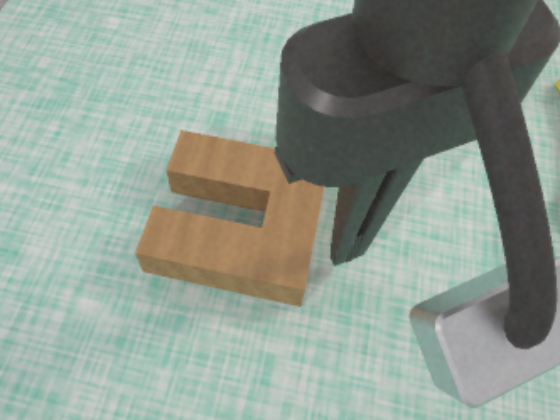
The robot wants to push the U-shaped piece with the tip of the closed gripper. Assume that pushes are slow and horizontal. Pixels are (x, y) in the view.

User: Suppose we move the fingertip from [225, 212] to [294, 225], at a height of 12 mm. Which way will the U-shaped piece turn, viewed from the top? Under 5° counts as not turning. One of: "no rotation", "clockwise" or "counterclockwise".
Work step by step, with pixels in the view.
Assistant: In the view, it goes mostly right.
The center of mass is at [244, 215].
The push's line passes through the center of mass.
Pushing right, through the center of mass, slides it with almost no turn.
Answer: no rotation
